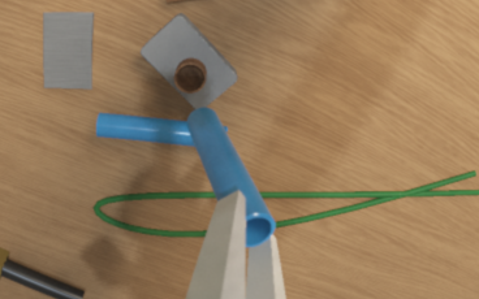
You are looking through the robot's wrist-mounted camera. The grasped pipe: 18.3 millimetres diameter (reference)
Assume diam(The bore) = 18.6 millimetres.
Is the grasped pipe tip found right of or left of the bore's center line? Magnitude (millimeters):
10.6 mm right
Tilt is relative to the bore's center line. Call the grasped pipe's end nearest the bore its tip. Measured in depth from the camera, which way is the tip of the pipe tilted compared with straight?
Toward the camera
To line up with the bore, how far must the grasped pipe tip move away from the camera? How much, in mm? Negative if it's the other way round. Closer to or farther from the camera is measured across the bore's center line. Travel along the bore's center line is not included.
-12.1
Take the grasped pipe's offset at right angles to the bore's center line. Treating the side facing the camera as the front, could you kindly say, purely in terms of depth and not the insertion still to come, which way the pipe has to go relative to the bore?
Toward the front
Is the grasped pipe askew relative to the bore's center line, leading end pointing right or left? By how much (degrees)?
14 degrees left
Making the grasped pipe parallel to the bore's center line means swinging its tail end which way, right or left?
left
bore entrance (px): (190, 78)
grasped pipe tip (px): (202, 121)
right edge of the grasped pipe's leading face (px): (217, 121)
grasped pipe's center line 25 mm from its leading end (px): (212, 143)
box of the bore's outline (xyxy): [176, 64, 204, 91]
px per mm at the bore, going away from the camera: 1.4
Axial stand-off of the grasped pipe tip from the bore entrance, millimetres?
Hard to tell from this far: about 23 to 54 mm. A closer look would help.
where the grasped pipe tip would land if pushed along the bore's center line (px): (203, 96)
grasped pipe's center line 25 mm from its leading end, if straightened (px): (201, 138)
